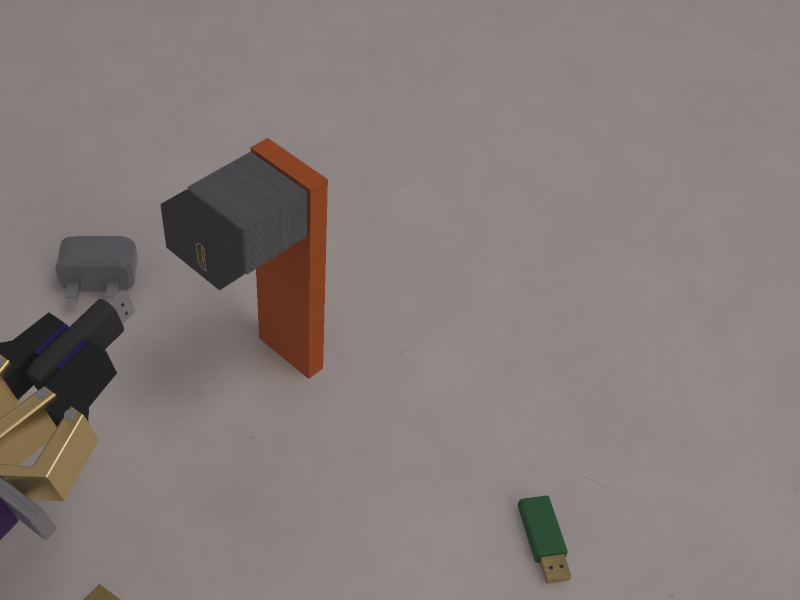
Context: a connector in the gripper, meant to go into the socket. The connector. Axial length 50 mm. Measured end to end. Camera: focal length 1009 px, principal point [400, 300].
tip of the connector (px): [127, 299]
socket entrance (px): [201, 256]
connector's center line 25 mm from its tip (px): [84, 341]
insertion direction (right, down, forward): [0.68, -0.50, 0.53]
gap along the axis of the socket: 38.9 mm
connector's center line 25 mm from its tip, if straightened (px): [76, 330]
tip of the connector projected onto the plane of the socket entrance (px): [201, 254]

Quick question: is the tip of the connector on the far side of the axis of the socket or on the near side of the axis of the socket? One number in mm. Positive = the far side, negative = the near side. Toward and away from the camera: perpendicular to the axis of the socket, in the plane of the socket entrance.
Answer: -1.1

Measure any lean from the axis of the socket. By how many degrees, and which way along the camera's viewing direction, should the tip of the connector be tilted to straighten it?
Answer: 3° away from the camera

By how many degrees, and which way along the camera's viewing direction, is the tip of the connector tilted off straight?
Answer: 3° toward the camera
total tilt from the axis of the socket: 12 deg
